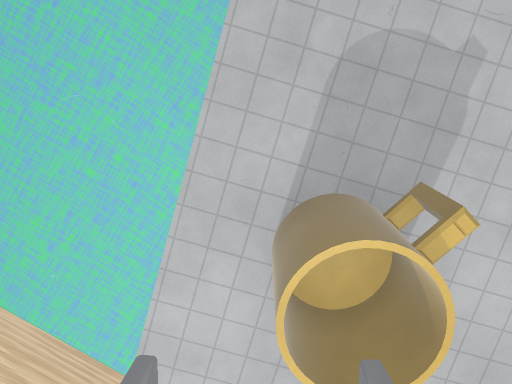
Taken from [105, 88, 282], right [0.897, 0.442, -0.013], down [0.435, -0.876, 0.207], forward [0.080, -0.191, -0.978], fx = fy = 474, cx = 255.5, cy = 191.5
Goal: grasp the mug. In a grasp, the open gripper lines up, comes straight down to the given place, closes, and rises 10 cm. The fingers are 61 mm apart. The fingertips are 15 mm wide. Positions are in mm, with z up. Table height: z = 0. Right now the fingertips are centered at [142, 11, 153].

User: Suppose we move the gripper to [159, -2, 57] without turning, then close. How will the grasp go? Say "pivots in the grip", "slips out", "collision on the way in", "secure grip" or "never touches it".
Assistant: secure grip
